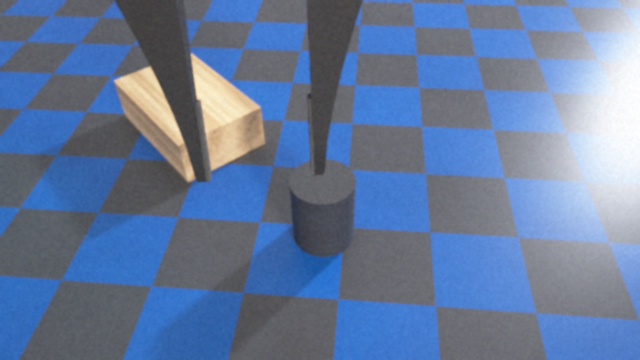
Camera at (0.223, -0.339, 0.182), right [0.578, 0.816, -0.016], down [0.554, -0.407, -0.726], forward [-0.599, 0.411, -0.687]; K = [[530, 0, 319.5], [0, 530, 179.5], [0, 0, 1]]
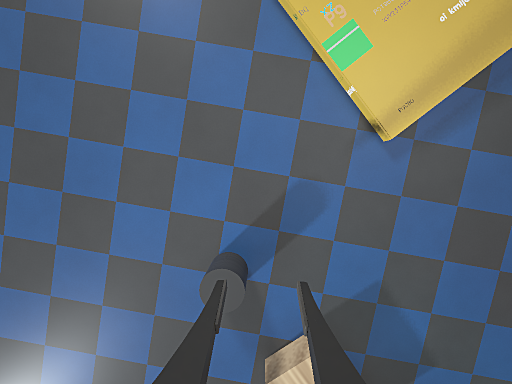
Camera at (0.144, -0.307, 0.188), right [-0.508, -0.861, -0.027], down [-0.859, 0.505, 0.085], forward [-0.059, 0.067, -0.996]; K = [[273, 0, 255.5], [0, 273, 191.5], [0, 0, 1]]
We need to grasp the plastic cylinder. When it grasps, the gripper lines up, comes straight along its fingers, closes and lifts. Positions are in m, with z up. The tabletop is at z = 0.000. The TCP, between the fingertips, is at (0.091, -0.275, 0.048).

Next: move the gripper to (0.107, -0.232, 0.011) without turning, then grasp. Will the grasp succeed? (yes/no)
no

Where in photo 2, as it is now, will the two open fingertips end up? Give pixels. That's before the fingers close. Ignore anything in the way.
(167, 272) and (222, 273)

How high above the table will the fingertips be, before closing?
0.011 m
